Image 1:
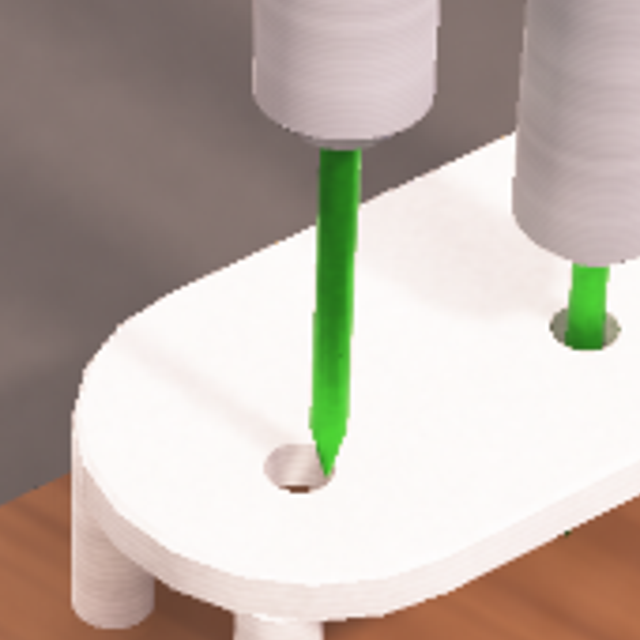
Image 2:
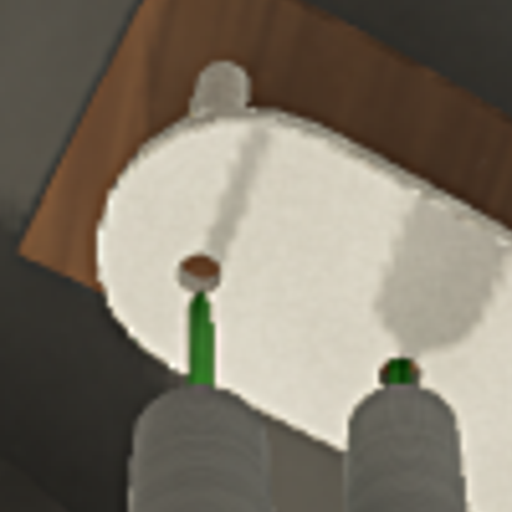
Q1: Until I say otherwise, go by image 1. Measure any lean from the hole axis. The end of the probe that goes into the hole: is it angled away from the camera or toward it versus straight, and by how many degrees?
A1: Toward the camera, 6.0°

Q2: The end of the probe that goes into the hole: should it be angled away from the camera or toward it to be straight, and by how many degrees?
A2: Away from the camera, 6.0°

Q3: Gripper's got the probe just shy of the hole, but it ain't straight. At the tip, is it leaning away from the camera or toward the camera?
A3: Toward

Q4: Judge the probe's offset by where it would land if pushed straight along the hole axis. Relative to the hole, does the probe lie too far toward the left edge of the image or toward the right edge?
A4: It lies too far toward the right edge.

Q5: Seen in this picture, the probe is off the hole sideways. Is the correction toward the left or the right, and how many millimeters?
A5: Toward the left, 2 mm

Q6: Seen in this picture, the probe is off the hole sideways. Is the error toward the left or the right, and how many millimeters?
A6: Toward the right, 2 mm
